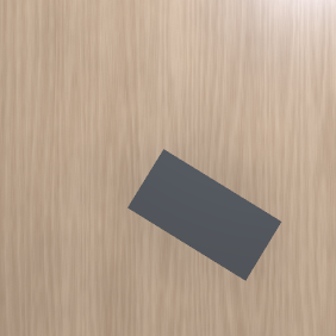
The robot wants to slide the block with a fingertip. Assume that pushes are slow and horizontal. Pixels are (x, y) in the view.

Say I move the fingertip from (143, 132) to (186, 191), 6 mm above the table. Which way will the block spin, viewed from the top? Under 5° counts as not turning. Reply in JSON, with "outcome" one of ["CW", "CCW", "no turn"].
{"outcome": "no turn"}

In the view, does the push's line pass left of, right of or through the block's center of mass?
Through it

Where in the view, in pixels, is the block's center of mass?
(202, 212)

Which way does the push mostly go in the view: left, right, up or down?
down
